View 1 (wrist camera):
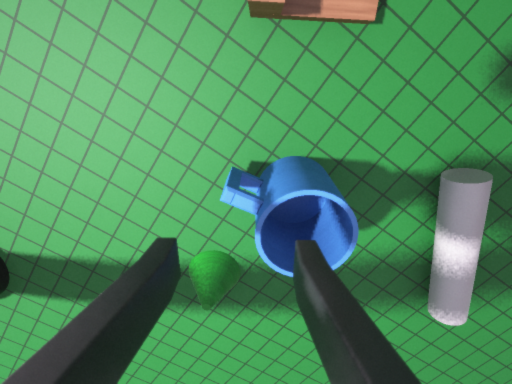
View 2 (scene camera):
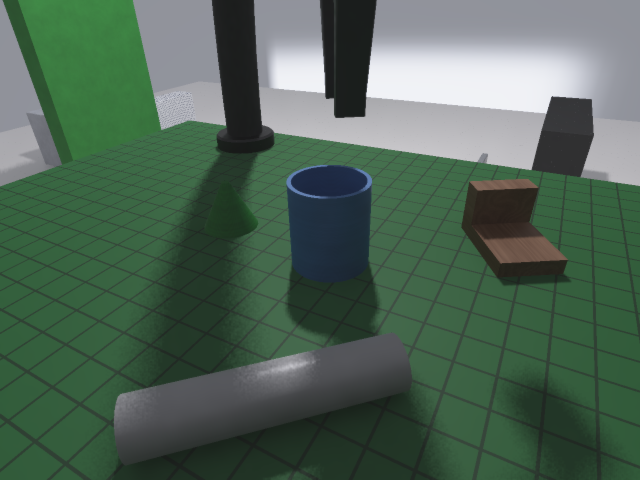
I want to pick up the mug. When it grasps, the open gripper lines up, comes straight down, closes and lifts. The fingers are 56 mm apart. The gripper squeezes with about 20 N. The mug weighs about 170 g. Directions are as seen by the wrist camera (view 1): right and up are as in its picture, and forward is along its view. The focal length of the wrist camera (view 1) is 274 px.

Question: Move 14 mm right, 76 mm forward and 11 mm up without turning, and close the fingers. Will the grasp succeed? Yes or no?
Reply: Yes

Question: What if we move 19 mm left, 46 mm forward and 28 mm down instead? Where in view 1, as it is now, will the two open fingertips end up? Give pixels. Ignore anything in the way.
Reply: (170, 284) and (255, 285)

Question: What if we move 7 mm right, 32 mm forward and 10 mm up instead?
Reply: (205, 229) and (298, 230)
